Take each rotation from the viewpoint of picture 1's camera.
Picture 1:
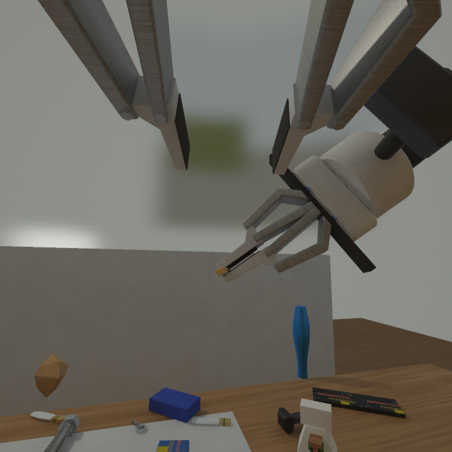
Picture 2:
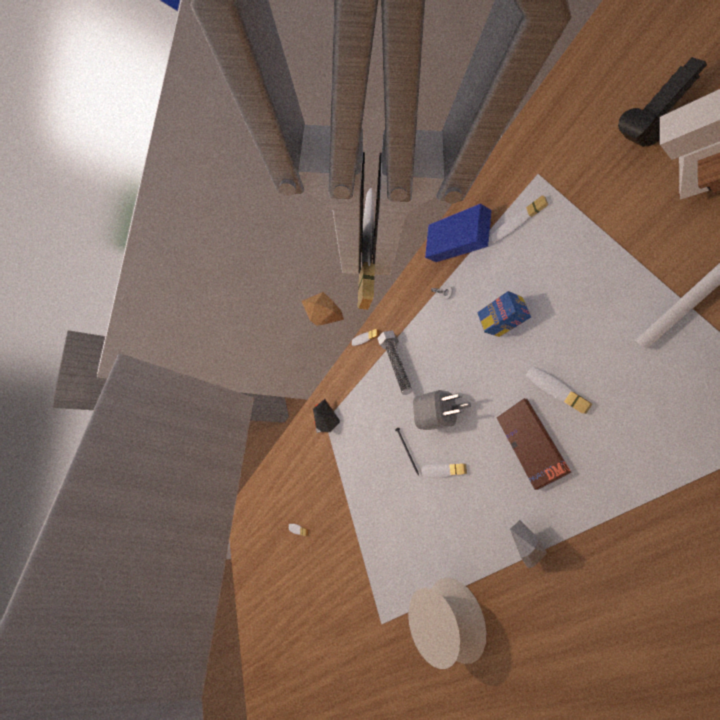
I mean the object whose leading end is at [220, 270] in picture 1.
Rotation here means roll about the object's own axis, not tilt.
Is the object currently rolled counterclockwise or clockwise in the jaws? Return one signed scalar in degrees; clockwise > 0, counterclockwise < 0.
10.7
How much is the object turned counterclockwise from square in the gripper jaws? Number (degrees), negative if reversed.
-10.7
